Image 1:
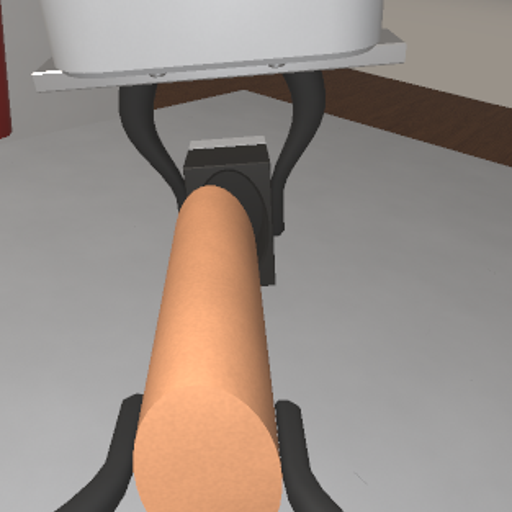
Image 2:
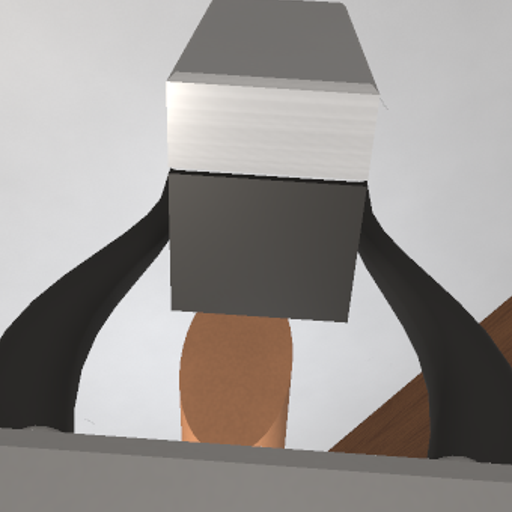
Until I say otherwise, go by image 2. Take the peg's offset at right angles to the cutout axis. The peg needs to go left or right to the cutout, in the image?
Right
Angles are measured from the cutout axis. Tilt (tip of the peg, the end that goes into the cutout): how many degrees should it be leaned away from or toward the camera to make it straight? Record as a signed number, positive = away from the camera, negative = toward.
3°
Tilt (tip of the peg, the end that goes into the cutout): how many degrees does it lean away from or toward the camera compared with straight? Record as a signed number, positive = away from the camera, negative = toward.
-3°
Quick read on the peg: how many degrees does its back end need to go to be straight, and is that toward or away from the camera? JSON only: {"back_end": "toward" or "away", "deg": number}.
{"back_end": "toward", "deg": 3}
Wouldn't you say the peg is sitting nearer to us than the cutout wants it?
Yes
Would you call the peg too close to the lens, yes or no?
Yes
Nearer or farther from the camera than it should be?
nearer
